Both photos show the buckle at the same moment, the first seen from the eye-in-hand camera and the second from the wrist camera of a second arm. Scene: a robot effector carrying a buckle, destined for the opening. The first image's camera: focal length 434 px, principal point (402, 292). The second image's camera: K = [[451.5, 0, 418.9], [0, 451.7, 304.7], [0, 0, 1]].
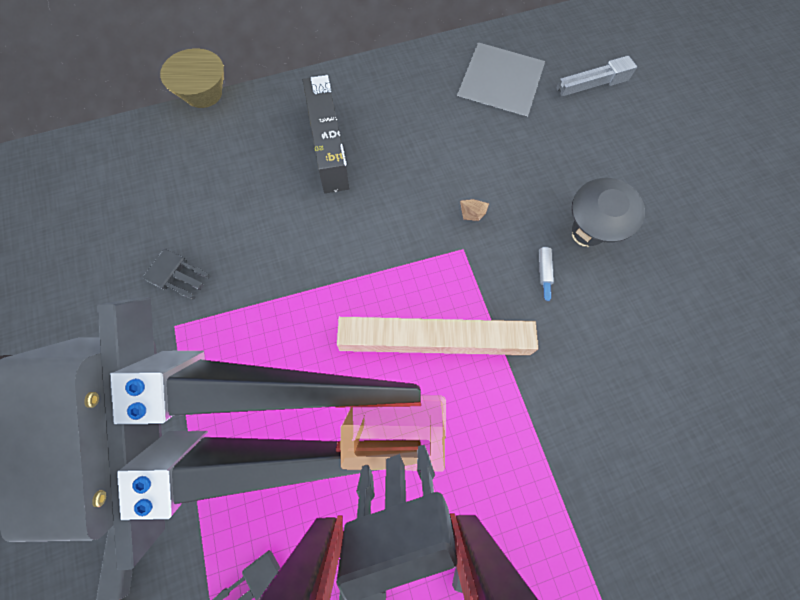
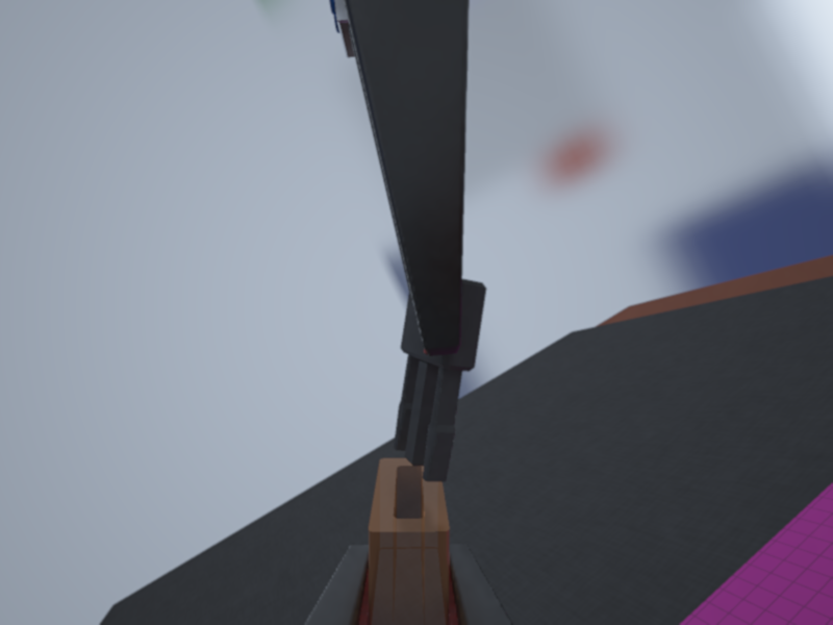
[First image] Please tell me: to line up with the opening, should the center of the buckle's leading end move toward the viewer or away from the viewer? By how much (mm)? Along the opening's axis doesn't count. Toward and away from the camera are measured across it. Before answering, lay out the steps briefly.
The first image: leading end at (395, 461), opening at (392, 448)
The second image: leading end at (417, 463), opening at (409, 488)
Let g be the gap along the axis, d the offset away from the first image's camera, and s the offset to the right in the first image
s ≈ 1.7 mm
In the first image it looks 3.7 mm out along the axis: 0.43 g + 0.9 d - 0.01 s = 3.7
In the second image it looks 5.4 mm out along the axis: 0.9 g - 0.07 d + 0.42 s = 5.4
Solving: g = 5.3 mm, d = 1.6 mm
=> 1.6 mm toward
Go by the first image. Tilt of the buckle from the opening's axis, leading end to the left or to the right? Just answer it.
Left
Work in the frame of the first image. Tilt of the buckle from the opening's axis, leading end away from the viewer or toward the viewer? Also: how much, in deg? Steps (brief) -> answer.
If it were straight, the buckle would be seen about 27° from end-on
It's seen about 35° from end-on
Its tail end leans 35 - 27 = 8° away from the viewer, so its leading end points toward the viewer
=> 8° toward
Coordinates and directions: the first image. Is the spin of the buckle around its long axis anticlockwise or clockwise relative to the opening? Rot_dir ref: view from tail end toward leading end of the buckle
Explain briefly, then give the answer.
Across its leading end, its midline runs from (363, 472) to (427, 450)
Matched to the opening, that would run from (361, 462) to (429, 460)
So it's rolled about 20° anticlockwise
=> Anticlockwise
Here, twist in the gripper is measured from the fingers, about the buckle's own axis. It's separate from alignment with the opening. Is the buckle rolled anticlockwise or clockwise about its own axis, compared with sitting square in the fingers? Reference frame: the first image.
Anticlockwise
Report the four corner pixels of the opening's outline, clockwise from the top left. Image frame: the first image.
(353, 438), (431, 439), (431, 458), (354, 456)
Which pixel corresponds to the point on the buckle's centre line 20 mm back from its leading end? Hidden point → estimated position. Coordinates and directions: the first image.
(395, 506)
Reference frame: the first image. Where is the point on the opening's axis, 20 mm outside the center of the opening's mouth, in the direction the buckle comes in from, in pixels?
(386, 479)
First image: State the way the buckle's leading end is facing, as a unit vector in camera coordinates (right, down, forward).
[-0.02, -0.24, 0.97]
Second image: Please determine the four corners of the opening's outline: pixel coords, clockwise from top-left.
(396, 465), (421, 465), (425, 518), (392, 518)
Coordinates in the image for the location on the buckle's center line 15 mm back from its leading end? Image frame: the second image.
(427, 397)
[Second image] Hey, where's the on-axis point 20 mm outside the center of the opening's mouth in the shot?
(409, 400)
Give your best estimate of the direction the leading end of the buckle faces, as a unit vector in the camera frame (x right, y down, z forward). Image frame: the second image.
[-0.15, 0.99, -0.03]
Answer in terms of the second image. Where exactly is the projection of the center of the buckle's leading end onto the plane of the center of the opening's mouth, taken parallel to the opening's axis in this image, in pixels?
(417, 485)
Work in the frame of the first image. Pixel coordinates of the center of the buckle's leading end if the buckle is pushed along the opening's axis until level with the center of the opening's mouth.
(396, 453)
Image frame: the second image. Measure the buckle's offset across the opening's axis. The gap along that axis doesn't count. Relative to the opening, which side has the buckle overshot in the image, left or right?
Right
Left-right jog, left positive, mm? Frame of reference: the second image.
1.8 mm
